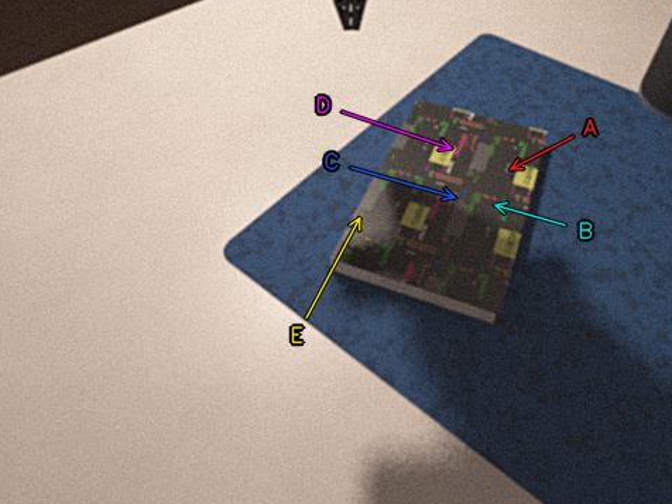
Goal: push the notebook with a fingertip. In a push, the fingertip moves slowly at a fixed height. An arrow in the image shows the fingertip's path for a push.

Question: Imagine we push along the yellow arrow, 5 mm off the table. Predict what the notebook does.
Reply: It slides, and turns clockwise by about 15° (seen from above).
